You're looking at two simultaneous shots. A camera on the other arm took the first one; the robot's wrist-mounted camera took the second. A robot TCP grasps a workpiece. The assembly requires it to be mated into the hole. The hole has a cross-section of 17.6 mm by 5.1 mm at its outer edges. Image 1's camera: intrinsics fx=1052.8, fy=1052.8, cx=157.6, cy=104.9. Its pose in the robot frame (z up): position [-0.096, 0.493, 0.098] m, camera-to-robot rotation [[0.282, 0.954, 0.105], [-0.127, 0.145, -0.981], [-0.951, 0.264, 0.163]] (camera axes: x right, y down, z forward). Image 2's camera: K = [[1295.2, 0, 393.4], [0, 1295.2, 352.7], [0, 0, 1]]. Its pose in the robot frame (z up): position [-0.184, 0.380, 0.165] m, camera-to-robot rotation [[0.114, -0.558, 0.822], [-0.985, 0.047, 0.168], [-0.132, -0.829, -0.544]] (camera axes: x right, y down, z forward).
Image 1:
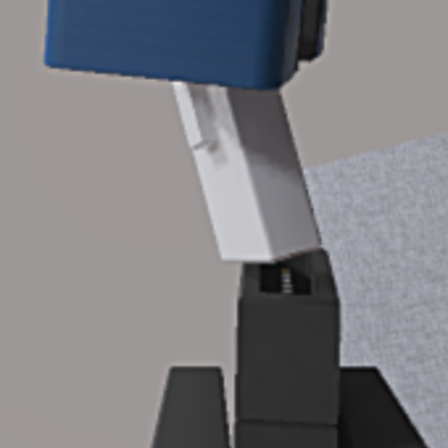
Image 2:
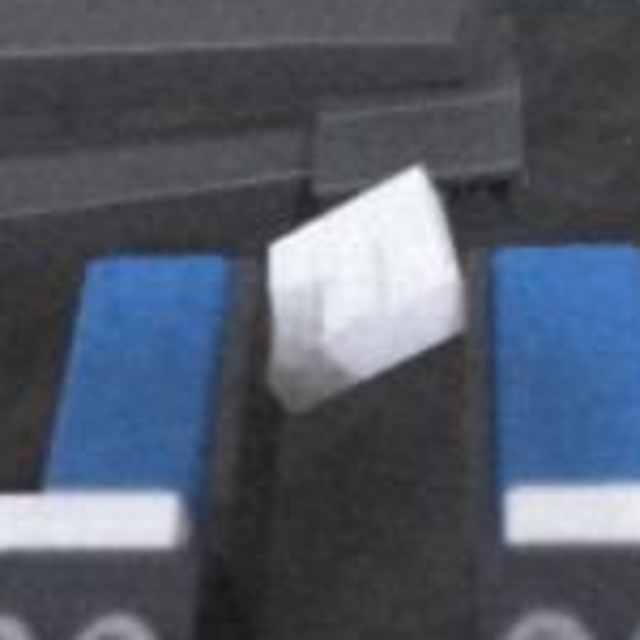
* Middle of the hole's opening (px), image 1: [287, 269]
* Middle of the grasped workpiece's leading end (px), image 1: [269, 255]
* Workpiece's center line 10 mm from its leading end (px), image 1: [238, 143]
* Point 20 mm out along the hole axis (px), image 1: [294, 52]
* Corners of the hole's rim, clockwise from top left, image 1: [260, 248], [311, 250], [320, 295], [258, 292]
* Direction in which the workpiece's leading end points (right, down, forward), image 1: [0.25, 0.96, -0.10]
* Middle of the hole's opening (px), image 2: [424, 207]
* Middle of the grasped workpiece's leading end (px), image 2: [354, 223]
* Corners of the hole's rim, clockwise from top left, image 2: [333, 200], [508, 177], [514, 214], [344, 236]
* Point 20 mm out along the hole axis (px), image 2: [427, 361]
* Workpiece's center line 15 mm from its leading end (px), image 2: [365, 298]
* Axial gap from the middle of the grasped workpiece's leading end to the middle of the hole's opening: 2.7 mm
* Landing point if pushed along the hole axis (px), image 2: [354, 204]
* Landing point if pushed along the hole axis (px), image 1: [268, 287]
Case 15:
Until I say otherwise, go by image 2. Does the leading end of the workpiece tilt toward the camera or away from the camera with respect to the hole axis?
Away
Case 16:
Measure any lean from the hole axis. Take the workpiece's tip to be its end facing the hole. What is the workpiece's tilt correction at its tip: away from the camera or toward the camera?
The tip needs 18° toward the camera.
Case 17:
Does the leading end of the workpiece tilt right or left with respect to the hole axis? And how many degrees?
5° left
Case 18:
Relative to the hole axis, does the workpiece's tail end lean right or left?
Right
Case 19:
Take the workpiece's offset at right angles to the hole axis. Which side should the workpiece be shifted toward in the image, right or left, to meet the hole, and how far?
Right, 7.0 mm
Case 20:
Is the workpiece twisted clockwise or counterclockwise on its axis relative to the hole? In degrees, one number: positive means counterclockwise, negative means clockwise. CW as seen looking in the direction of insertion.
17
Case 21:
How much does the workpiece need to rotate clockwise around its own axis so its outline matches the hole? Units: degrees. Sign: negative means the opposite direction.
17
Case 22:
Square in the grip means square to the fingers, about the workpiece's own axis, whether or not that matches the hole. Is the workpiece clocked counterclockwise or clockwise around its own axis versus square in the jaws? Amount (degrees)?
25° counterclockwise
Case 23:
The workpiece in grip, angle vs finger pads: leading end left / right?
Left
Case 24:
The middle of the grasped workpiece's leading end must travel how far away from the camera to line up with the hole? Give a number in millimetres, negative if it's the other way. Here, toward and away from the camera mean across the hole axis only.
0.4
